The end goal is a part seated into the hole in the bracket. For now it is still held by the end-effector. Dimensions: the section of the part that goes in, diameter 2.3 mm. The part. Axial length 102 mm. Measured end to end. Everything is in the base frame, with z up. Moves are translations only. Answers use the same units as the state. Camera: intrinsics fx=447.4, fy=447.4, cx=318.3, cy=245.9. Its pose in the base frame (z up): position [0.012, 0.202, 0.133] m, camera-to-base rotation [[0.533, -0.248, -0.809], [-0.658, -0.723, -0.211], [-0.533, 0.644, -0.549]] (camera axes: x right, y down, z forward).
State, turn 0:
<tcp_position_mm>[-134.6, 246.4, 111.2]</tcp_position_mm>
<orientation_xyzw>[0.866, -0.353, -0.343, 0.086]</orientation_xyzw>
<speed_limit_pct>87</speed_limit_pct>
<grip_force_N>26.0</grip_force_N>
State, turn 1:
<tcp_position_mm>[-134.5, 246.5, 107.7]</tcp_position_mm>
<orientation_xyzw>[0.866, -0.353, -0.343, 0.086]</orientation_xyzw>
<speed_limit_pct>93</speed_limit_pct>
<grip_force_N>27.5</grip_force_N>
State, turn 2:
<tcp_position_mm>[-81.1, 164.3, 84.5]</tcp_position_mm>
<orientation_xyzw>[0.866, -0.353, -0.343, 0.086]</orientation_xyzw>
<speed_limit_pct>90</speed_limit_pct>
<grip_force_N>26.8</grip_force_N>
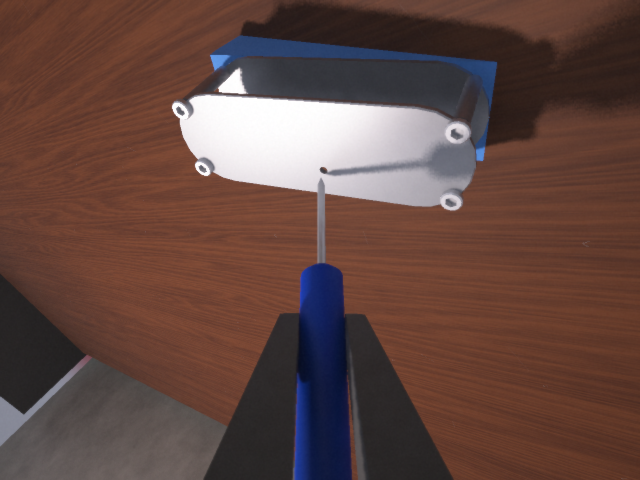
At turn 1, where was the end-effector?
[-134.5, 246.5, 107.7]

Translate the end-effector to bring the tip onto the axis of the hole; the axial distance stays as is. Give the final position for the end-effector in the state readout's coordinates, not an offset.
[-79.6, 165.4, 84.4]

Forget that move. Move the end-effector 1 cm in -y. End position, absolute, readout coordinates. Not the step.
[-81.1, 154.3, 84.5]
